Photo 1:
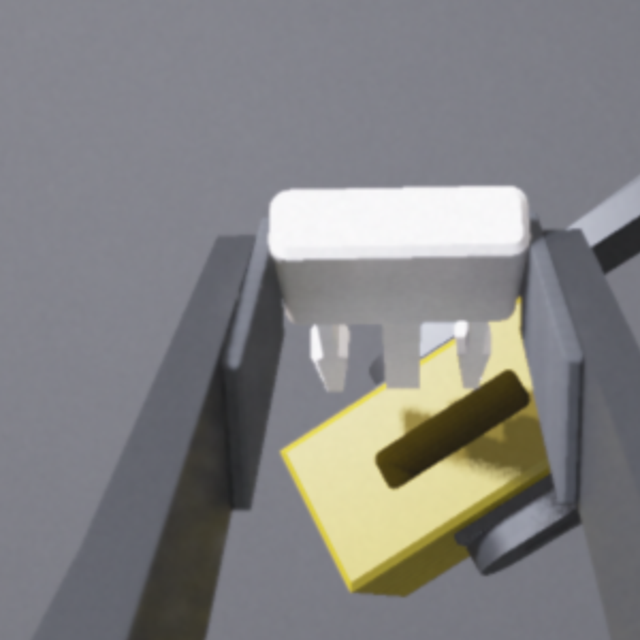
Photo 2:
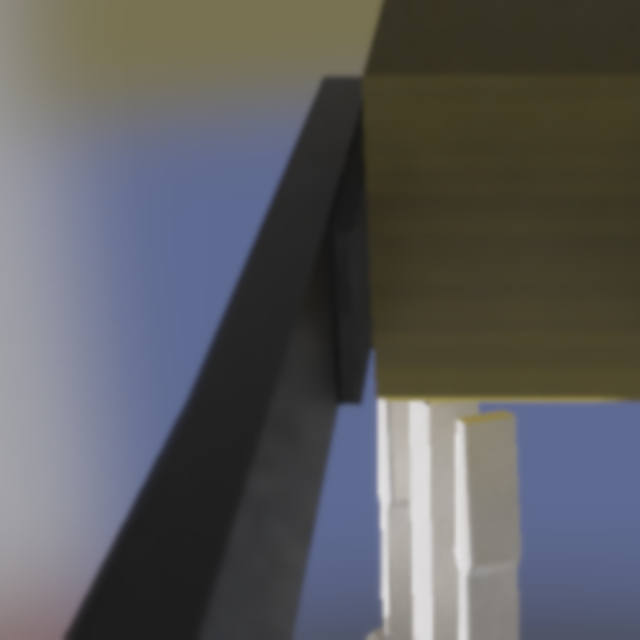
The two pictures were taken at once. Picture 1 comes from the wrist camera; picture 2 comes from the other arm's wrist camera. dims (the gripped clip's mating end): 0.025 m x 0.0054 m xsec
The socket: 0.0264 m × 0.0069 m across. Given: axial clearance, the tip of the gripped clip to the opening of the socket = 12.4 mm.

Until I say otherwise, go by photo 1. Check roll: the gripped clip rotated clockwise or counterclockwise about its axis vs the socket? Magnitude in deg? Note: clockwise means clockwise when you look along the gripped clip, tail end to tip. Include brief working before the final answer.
Across its tip, its midline runs from (327, 374) to (478, 371)
Matched to the socket, that would run from (335, 407) to (468, 338)
So it's rolled about 27° clockwise
Answer: clockwise, 27 deg
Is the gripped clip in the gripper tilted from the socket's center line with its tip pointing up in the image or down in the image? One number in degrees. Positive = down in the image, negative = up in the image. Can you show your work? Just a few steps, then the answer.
Tip at (402, 372)
50 mm back along its center line: (399, 224)
If it were straight, that would be at (274, 288)
The difference has a component of 60.5 px up in the image
At about 8.55 px/mm, that's 60.5 / 8.55 = 7.1 mm
Its tail end leans asin(7.1 / 50) = 8° that way, so its tip points down in the image
Answer: +8
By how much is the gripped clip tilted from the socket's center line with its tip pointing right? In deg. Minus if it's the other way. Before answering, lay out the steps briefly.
Tip at (402, 372)
50 mm back along its center line: (399, 224)
If it were straight, that would be at (274, 288)
The difference has a component of 116.7 px right
At about 8.45 px/mm, that's 116.7 / 8.45 = 13.8 mm
Its tail end leans asin(13.8 / 50) = 16° that way, so its tip points left
Answer: -16
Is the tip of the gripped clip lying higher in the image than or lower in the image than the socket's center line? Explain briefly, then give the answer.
Tip at (402, 372), socket at (451, 429)
Gap along the axis ≈ 12.4 mm
Pushed straight in, it lands at (425, 387)
Its miss has a component of 42.9 px up in the image
Scale that way ≈ 6.39 px/mm
Offset = 42.9 / 6.39 = 6.7 mm
Answer: higher
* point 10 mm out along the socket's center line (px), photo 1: (434, 419)
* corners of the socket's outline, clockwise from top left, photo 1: (370, 455), (511, 365), (534, 402), (391, 493)
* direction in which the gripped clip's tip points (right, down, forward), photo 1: [0.00, 0.47, 0.89]
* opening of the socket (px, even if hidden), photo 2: (521, 286)
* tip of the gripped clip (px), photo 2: (443, 391)
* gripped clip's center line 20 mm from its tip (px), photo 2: (446, 584)
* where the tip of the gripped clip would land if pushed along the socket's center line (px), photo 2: (441, 284)
